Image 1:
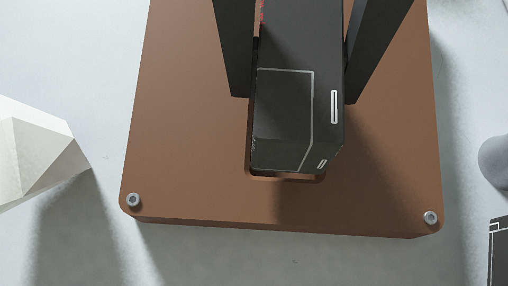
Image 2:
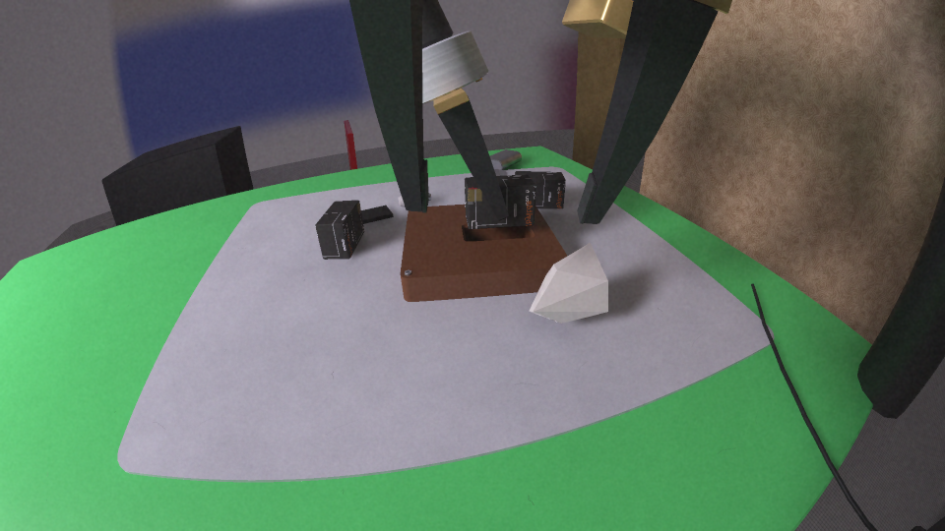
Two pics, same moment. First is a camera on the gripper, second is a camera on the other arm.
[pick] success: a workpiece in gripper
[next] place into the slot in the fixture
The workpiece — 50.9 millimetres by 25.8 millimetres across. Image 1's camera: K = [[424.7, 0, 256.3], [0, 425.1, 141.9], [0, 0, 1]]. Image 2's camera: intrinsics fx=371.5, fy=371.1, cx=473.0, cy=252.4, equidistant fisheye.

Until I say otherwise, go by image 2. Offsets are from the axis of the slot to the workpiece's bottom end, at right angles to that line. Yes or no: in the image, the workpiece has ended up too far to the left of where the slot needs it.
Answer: No
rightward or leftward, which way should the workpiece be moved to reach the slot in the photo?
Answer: leftward
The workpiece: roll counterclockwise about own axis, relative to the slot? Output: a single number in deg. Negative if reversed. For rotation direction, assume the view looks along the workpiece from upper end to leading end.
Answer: 0.0
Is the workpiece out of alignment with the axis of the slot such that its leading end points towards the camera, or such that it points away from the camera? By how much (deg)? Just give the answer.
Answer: 0.0°
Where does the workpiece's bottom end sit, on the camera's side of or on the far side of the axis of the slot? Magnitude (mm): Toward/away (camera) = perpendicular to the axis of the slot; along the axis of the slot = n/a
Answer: far side, 0.1 mm
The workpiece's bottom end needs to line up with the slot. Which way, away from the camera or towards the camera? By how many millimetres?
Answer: towards, 0.1 mm
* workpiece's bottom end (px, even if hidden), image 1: x=289, y=106
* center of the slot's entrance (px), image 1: x=287, y=112
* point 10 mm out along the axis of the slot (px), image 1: x=289, y=101
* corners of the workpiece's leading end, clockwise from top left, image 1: x=259, y=45, x=322, y=49, x=321, y=173, x=252, y=168
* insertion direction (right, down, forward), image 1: [-0.03, 0.31, 0.95]
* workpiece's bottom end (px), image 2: x=499, y=220
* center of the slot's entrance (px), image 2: x=497, y=230
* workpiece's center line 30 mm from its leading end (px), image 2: x=499, y=184
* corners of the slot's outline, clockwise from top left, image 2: x=463, y=225, x=525, y=221, x=532, y=236, x=466, y=240
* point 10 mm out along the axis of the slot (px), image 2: x=497, y=219
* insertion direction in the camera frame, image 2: [0.02, 0.87, 0.50]
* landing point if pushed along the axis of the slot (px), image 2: x=499, y=230
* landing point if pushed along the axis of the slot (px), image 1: x=286, y=115
